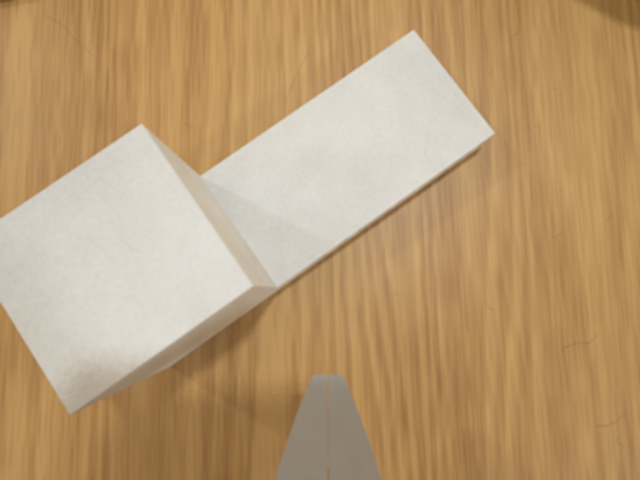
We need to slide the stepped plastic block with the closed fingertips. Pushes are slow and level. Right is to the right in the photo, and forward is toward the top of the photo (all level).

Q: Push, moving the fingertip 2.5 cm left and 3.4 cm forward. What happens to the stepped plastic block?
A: It slides along with almost no turn.
